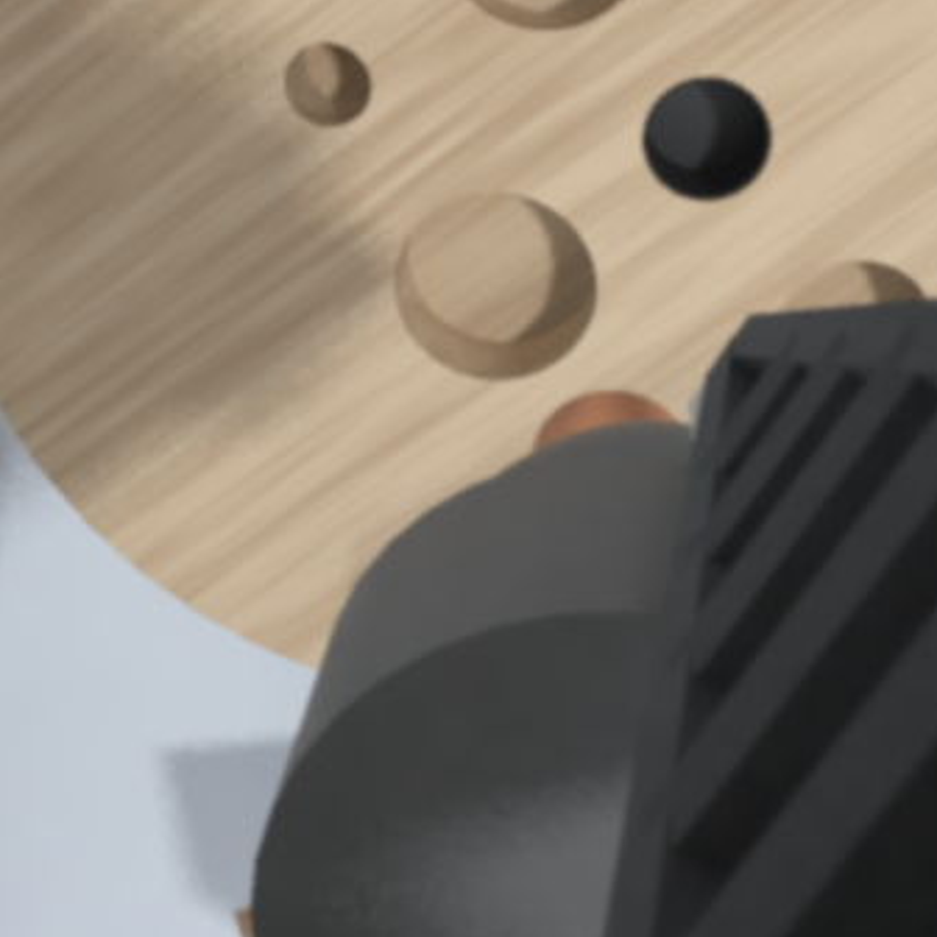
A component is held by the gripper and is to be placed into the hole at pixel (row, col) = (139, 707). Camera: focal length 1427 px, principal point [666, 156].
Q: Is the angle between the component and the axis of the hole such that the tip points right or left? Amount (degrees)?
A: 0°

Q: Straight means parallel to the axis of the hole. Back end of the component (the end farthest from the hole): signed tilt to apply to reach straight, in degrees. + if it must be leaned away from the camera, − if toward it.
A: 2°

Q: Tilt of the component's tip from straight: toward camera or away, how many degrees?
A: Away, 2°

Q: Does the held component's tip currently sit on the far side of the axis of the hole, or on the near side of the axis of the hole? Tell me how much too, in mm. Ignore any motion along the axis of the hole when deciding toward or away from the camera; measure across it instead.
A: far side, 7 mm
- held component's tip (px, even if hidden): [611, 461]
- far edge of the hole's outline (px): [710, 197]
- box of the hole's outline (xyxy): [645, 80, 768, 198]
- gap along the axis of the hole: 58 mm
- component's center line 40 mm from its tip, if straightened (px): [600, 874]
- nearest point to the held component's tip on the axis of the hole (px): [748, 359]
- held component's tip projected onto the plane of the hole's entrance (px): [617, 209]
